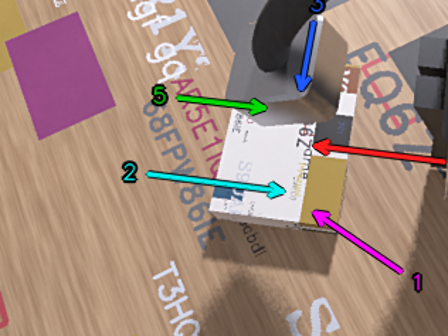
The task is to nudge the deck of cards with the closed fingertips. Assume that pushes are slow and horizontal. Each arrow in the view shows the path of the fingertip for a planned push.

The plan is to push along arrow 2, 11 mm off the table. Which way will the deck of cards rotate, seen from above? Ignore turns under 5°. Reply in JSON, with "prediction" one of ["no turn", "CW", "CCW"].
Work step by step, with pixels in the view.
The push goes from (148, 174) to (282, 191).
In the view, it goes mostly right.
The center of mass is at (290, 140).
The push's line passes below the center of mass.
Pushing right, below the center of mass, turns it counterclockwise.
Answer: {"prediction": "CCW"}
